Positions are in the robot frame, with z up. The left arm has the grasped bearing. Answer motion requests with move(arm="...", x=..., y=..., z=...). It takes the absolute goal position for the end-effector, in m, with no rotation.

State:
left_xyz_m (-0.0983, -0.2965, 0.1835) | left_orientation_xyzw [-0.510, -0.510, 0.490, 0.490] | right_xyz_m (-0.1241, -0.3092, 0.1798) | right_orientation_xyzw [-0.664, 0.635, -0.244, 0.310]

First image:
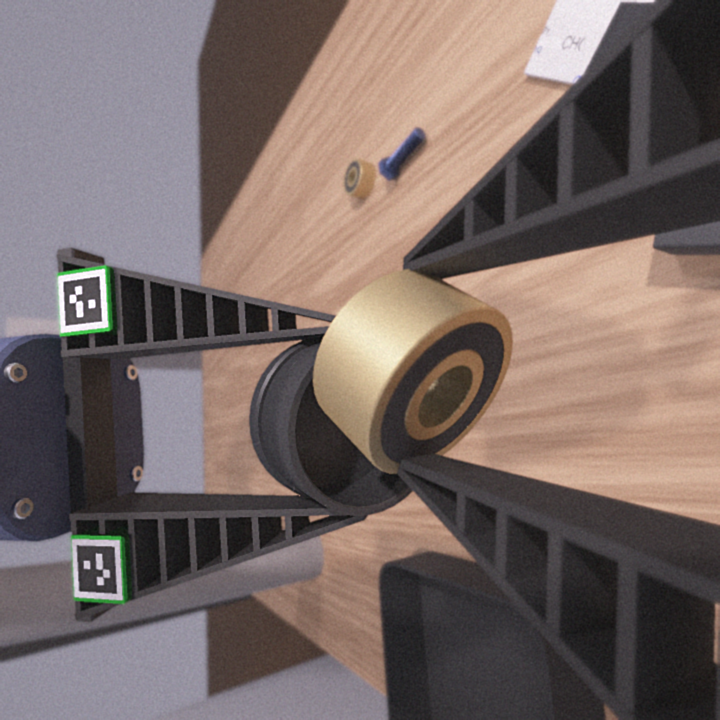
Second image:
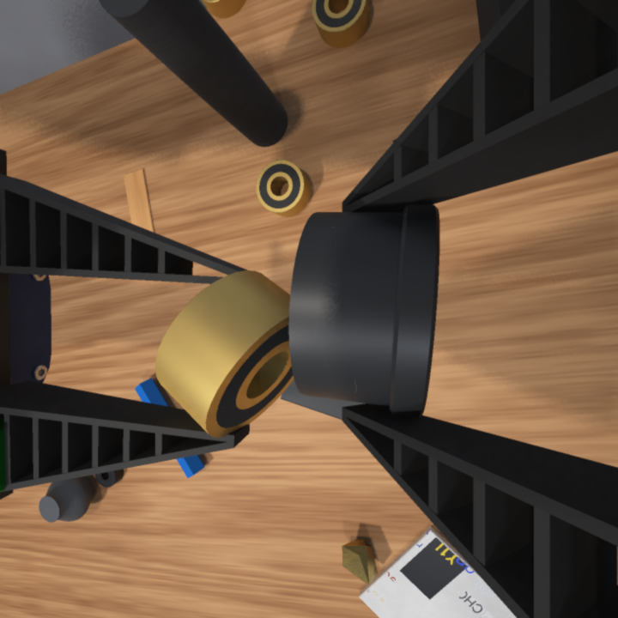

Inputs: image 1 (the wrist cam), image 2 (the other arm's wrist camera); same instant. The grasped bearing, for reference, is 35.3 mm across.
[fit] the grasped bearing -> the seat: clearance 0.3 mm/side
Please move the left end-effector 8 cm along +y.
move(arm="left", x=-0.0983, y=-0.2165, z=0.1835)
